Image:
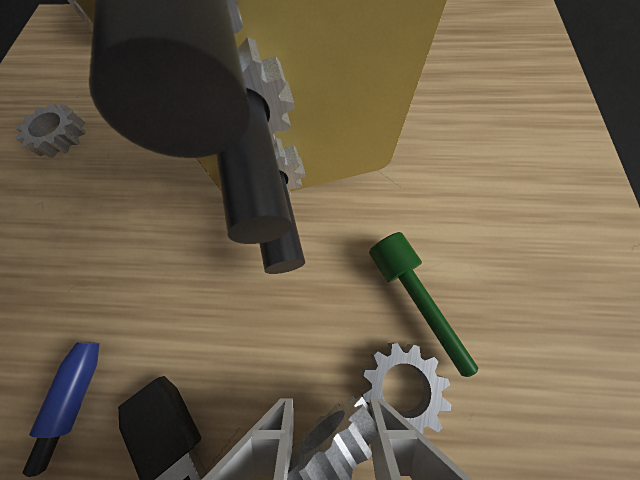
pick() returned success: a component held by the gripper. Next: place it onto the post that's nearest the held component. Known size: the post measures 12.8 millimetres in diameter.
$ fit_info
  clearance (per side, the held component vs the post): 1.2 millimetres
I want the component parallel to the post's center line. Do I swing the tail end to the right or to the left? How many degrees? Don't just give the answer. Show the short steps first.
Leading end at [322, 431]
10 mm back along its center line: [344, 468]
If it were straight, that would be at [332, 475]
The difference has a component of 14.1 px to the right
At about 3.91 px/mm, that's 14.1 / 3.91 = 3.6 mm
Its tail end leans asin(3.6 / 10) = 21° that way, so its leading end points to the left
So: 21 degrees left

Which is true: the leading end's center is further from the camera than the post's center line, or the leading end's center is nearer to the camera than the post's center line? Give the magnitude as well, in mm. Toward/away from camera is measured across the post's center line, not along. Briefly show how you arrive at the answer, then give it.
Leading end at [322, 431], post at [285, 267]
Gap along the axis ≈ 45.7 mm
Pushed straight on, it lands at [287, 271]
Its miss has a component of 4.6 px further from the camera
Scale that way ≈ 0.83 px/mm
Offset = 4.6 / 0.83 = 5.5 mm
So: 5.5 mm further
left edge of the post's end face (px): [264, 271]
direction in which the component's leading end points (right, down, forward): [-0.58, -0.77, 0.27]
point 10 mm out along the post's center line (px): [292, 298]
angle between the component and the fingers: 58 degrees
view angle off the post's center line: 74 degrees
